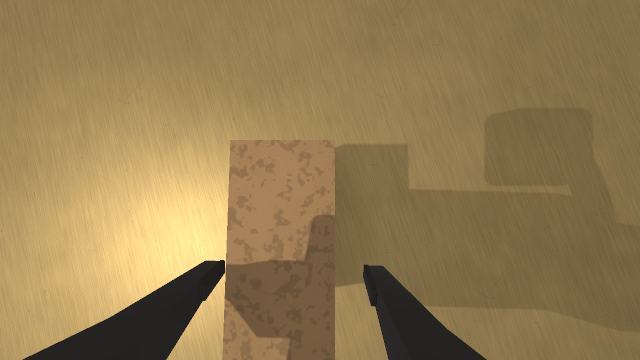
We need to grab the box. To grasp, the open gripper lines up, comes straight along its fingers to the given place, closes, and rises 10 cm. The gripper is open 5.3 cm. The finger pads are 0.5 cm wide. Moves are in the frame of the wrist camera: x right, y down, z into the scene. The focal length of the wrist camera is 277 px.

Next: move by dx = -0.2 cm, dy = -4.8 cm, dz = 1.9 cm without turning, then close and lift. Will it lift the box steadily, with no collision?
Yes

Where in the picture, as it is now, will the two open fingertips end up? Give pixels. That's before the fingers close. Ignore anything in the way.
[235, 147] and [352, 150]

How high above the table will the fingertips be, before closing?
7.3 cm
